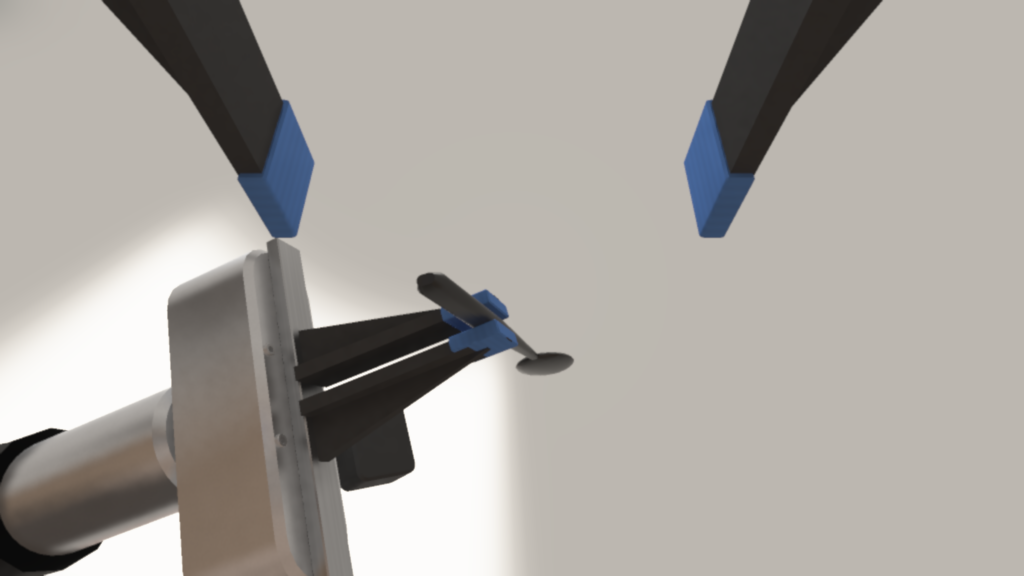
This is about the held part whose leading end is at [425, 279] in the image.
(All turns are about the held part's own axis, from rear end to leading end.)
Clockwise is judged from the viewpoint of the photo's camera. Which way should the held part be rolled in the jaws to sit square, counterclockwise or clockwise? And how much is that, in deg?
counterclockwise, 7°
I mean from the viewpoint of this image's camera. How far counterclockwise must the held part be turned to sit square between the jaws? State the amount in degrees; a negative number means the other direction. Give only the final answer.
+7
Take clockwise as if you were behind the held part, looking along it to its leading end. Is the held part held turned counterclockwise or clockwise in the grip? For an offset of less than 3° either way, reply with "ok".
counterclockwise
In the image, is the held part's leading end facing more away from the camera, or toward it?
toward
